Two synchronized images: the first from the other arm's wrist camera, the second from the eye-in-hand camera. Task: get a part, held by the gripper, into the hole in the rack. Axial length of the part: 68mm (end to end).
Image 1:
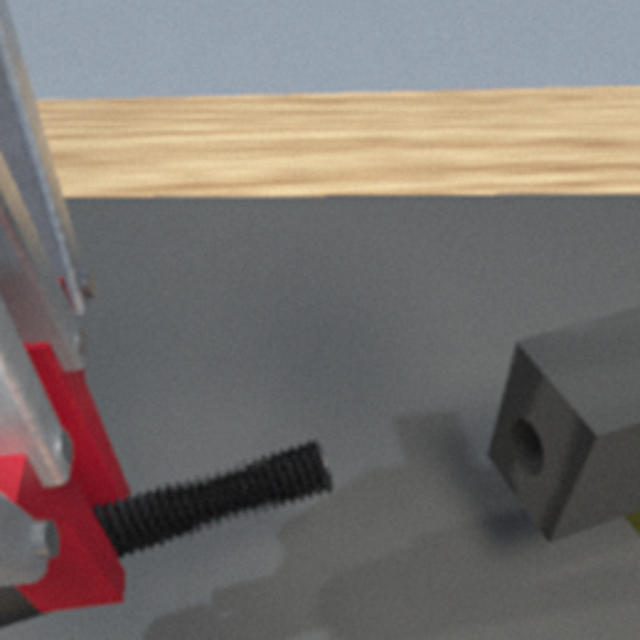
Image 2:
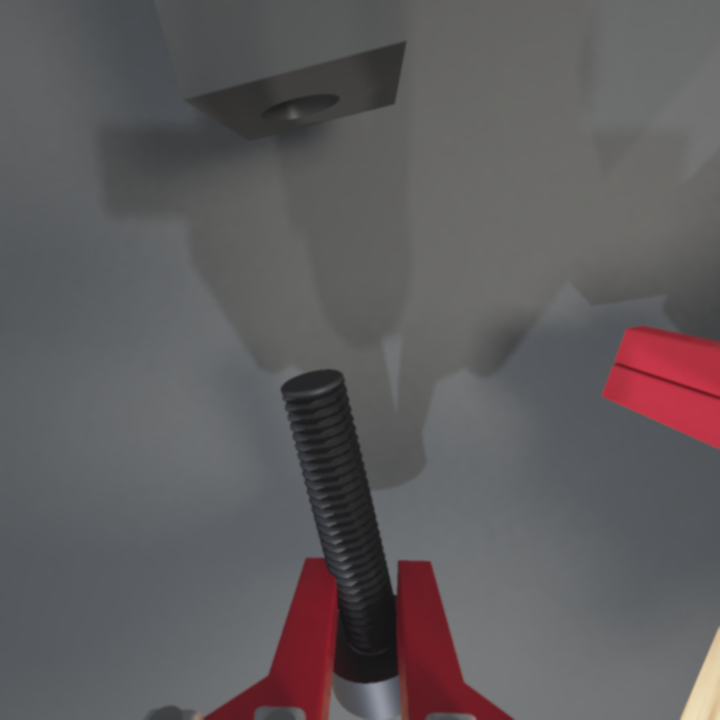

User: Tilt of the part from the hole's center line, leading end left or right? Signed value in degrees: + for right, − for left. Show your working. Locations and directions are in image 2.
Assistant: Leading end at (311, 380)
50 mm back along its center line: (366, 604)
If it were straight, that would be at (371, 607)
The difference has a component of 4.3 px left
At about 4.89 px/mm, that's 4.3 / 4.89 = 0.9 mm
Its back end leans asin(0.9 / 50) = 1° that way, so its leading end points right
=> 1

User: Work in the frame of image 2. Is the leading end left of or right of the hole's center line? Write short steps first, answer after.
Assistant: Leading end at (311, 380), hole at (300, 107)
Gap along the axis ≈ 44.0 mm
Pushed straight in, it lands at (241, 116)
Its miss has a component of 59.1 px left
Scale that way ≈ 6.33 px/mm
Offset = 59.1 / 6.33 = 9.3 mm
=> left

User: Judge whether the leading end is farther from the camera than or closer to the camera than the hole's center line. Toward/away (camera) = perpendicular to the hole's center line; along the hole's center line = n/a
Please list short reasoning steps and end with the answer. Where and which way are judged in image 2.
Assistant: Image 2: leading end at (311, 380), hole at (300, 107)
Image 1: leading end at (324, 465), hole at (526, 447)
Let g be the gap along the axis, d the offset away from image 2's camera, and s the offset to the right in image 2
s ≈ -9.3 mm
In image 2 it looks 42.3 mm out along the axis: 0.98 g + 0.21 d + 0.01 s = 42.3
In image 1 it looks -9.5 mm across the axis (down is positive): 0.45 d + 0.89 s = -9.5
Solving: g = 43.8 mm, d = -2.7 mm
=> closer

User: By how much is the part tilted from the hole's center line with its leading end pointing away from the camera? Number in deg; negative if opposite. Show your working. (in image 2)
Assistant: Leading end at (311, 380)
50 mm back along its center line: (366, 604)
If it were straight, that would be at (371, 607)
The difference has a component of 4.6 px farther from the camera
At about 3.54 px/mm, that's 4.6 / 3.54 = 1.3 mm
Its back end leans asin(1.3 / 50) = 1° that way, so its leading end points closer to the camera
=> -1
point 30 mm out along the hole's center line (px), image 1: (402, 488)
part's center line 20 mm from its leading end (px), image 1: (229, 494)
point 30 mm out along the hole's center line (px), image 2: (343, 289)
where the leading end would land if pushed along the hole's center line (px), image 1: (509, 408)
